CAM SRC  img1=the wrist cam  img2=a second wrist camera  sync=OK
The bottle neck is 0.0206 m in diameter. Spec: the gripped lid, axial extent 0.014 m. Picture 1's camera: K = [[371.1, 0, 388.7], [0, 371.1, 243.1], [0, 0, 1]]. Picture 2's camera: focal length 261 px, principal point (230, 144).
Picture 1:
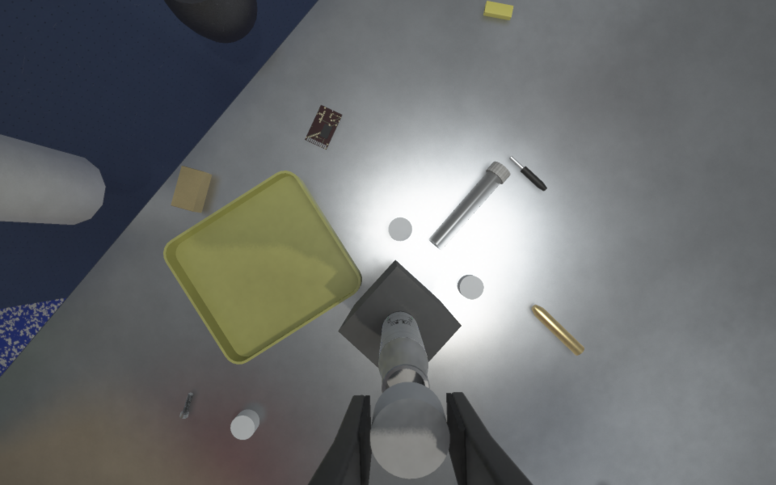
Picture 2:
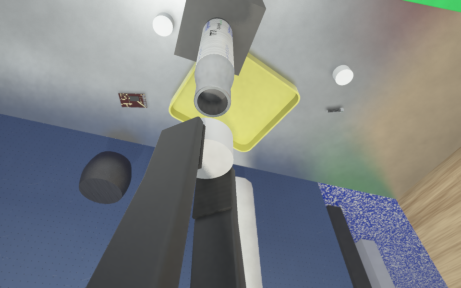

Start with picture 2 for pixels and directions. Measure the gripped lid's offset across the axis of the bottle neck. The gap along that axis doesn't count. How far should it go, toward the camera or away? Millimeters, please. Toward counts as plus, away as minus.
+1 mm

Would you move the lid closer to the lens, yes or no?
Yes

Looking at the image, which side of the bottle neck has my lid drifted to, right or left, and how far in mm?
Left, 1 mm
